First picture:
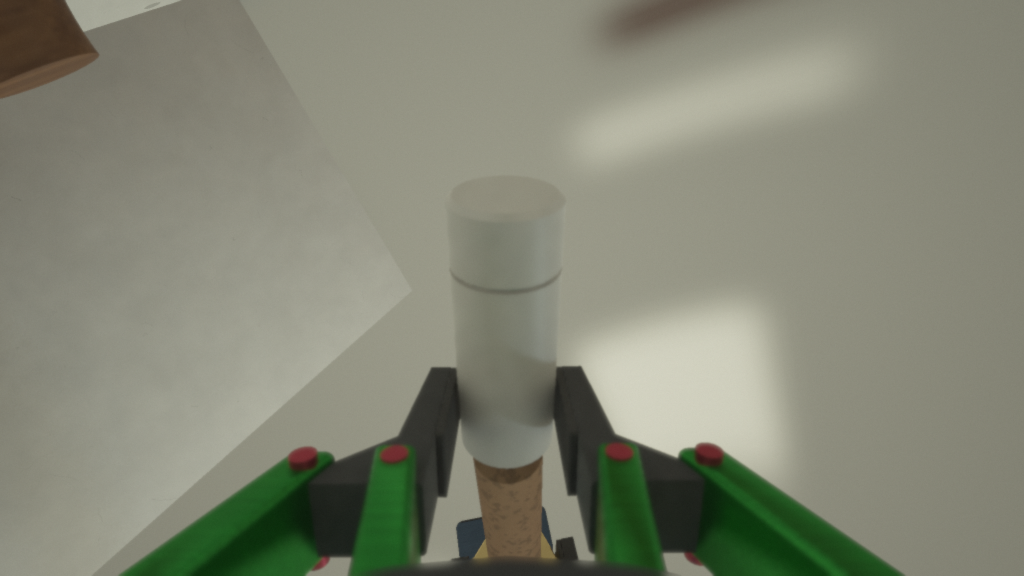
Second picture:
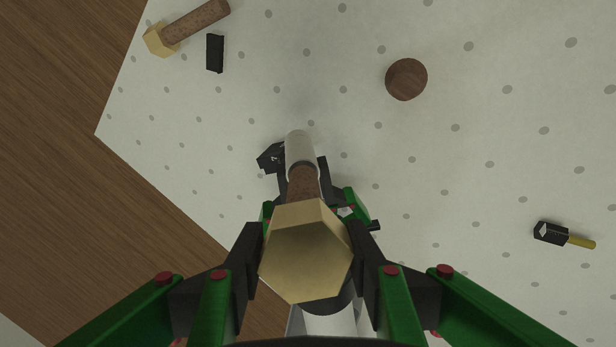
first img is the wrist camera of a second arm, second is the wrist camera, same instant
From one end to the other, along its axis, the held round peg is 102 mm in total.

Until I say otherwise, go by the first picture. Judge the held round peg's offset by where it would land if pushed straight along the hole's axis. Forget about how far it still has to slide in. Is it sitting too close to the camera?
No

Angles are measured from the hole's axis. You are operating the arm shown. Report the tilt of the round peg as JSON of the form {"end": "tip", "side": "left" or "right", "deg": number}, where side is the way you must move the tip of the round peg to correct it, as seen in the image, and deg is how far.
{"end": "tip", "side": "right", "deg": 2}

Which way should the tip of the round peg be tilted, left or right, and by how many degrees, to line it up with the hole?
Right, 2 degrees

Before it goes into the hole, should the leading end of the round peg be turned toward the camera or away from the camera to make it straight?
away

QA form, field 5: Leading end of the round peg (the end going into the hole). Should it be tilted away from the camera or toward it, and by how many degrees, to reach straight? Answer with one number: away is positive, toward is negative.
11°

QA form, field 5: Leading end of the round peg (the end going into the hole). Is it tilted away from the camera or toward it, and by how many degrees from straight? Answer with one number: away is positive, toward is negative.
-11°
